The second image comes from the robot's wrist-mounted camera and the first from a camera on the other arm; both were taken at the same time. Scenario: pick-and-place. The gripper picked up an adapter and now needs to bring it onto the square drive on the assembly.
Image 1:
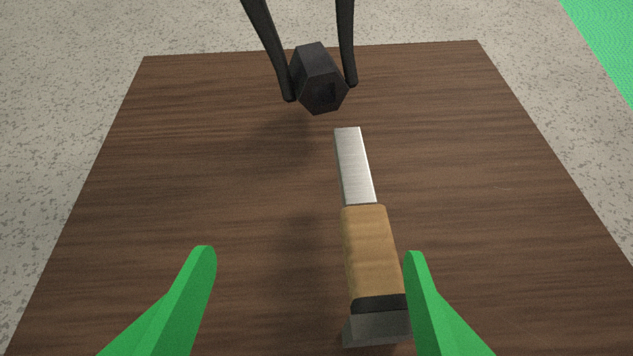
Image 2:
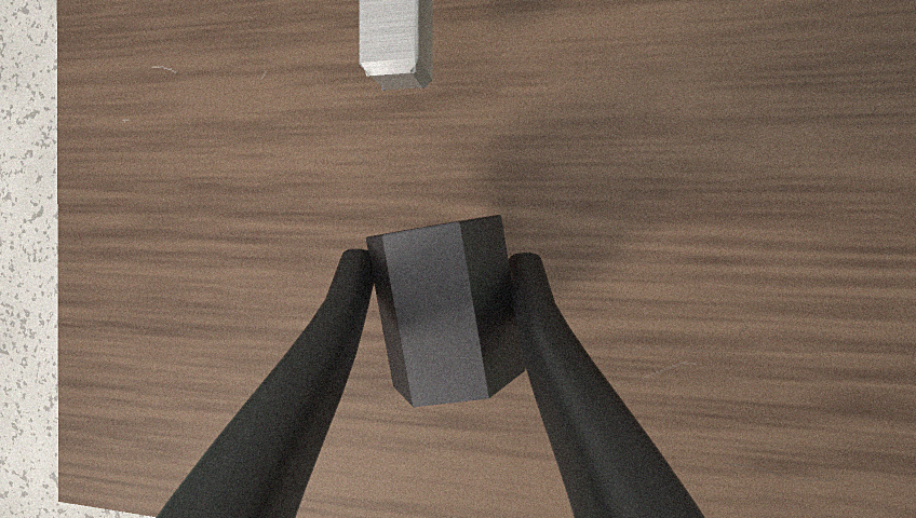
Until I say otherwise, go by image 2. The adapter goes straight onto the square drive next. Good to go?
No. Tilt the adapter's back end 10° left and 3° to the near side, pivoting on its leading end. Turn it 4° counterclockwise, as seen from its back end. Move the adapter 7.4 mm left and 1.1 mm to the far side. Then guide it straight on.
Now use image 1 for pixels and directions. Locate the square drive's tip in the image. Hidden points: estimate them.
[345, 133]
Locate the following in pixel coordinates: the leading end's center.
[324, 94]
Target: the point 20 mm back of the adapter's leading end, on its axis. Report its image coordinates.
[315, 75]
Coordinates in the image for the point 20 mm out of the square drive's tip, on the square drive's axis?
[340, 105]
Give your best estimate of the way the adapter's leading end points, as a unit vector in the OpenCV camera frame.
[0.24, 0.75, -0.62]
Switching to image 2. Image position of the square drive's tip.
[397, 81]
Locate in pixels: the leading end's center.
[431, 225]
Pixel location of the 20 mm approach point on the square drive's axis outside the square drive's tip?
[397, 175]
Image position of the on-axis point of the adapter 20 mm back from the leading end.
[447, 316]
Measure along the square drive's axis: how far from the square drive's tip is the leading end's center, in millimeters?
30.8 mm
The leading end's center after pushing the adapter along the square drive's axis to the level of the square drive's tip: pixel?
[432, 81]
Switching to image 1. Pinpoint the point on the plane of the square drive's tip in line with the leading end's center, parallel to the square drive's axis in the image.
[330, 136]
